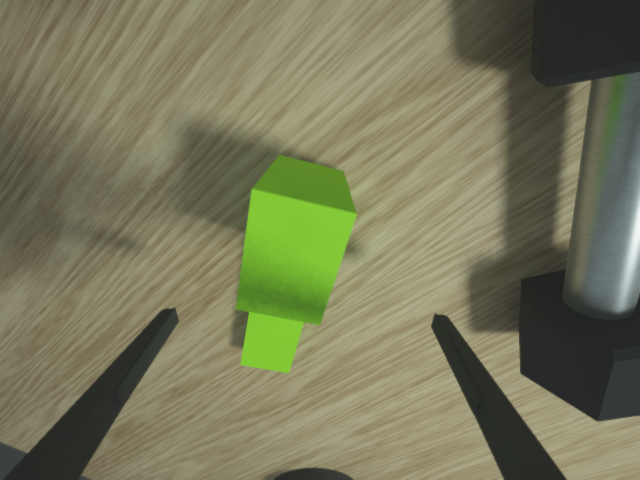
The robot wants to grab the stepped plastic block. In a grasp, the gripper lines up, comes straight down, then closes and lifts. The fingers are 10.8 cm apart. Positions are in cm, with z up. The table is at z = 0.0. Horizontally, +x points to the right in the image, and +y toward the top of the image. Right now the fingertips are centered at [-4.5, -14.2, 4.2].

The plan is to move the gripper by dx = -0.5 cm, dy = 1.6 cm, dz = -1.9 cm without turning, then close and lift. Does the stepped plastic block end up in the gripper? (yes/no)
yes
